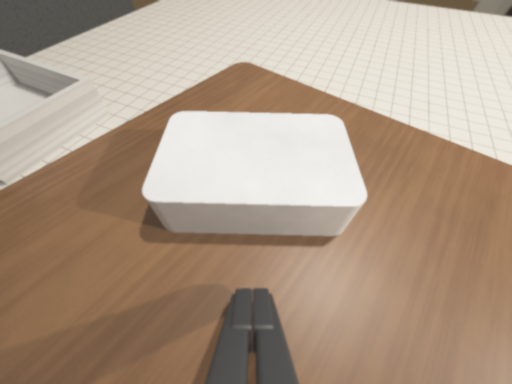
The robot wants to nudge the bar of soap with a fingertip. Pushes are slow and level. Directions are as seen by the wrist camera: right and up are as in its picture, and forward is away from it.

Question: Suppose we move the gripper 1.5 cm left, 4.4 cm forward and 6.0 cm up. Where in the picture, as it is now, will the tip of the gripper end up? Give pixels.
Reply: (227, 157)

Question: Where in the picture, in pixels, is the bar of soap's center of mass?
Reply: (255, 170)

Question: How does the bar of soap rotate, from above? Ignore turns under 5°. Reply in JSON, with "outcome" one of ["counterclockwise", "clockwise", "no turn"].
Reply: {"outcome": "clockwise"}
